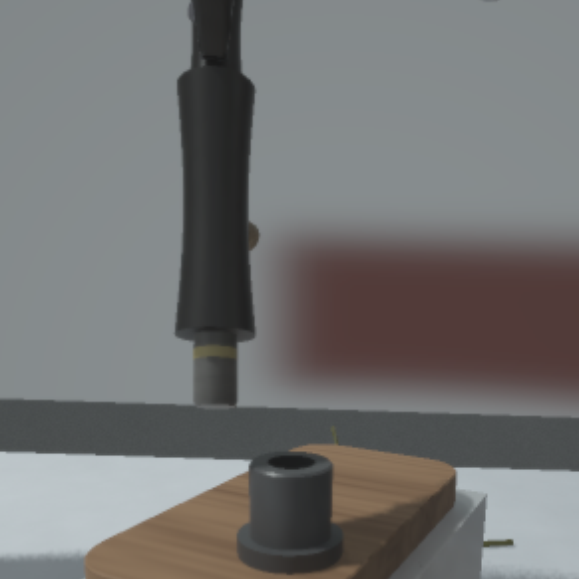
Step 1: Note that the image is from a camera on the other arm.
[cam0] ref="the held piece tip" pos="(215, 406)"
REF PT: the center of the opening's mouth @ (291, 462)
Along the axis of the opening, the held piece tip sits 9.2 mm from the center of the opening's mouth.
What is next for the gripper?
Swing the held piece's upper end 18 deg to the near side, pivoting on its leading end. Move the held piece 12.1 mm right. Then slide it straight in.
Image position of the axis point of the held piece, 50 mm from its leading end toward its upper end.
(216, 104)
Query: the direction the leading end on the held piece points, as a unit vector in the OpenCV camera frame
[0.01, 1.00, -0.09]
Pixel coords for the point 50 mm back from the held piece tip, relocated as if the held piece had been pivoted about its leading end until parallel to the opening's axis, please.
(211, 61)
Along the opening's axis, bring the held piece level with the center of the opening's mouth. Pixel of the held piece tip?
(216, 462)
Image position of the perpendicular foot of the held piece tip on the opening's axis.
(292, 407)
